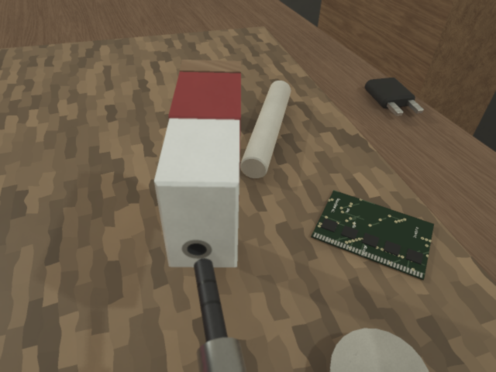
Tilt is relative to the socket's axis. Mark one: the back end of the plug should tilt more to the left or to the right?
left
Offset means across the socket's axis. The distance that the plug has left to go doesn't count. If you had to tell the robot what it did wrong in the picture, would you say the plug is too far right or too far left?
I'd say it's too far right.
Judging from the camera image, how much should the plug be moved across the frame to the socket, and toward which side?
2 mm toward the left
